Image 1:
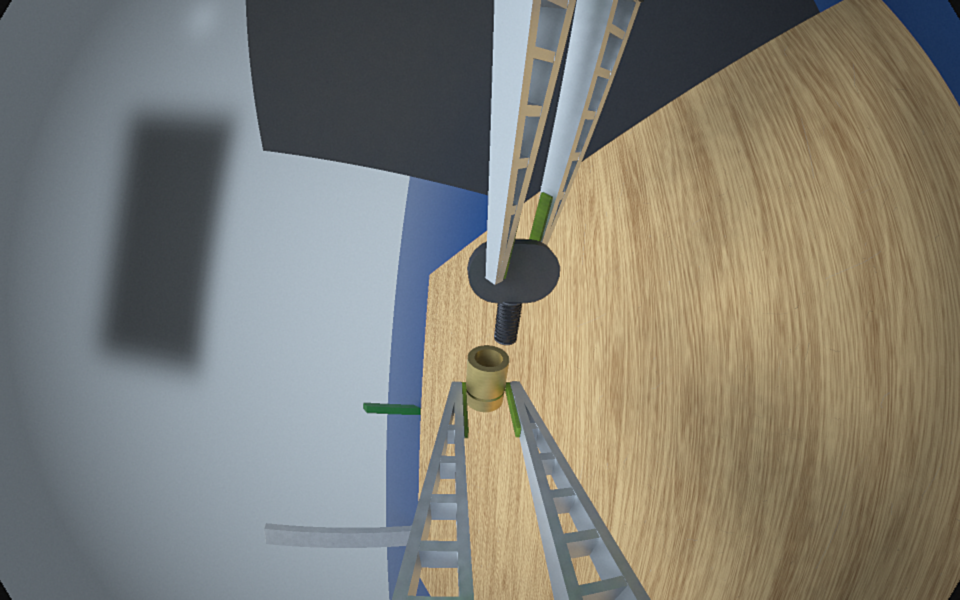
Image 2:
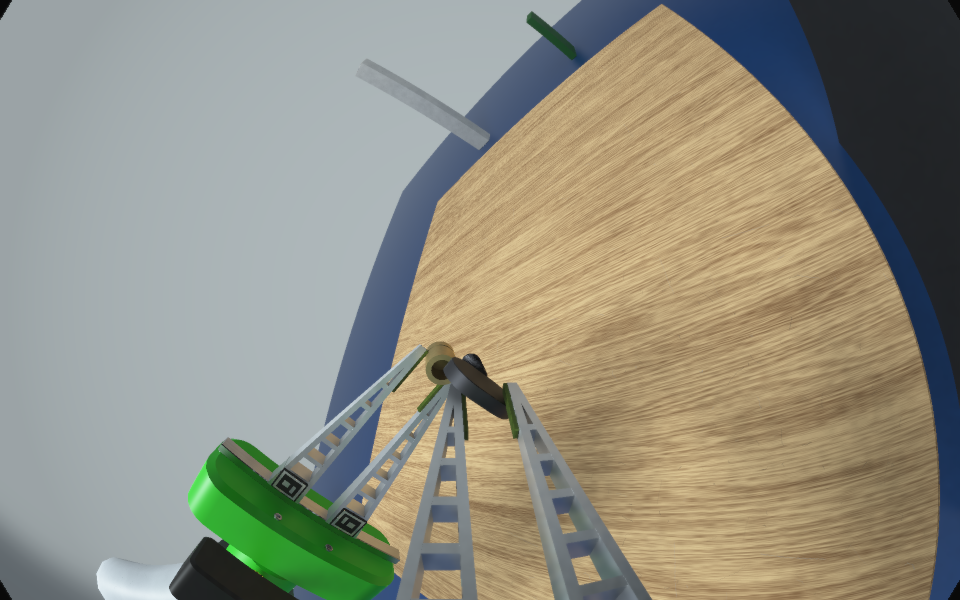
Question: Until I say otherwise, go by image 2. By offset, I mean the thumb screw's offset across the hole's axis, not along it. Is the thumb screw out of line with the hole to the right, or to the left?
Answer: right
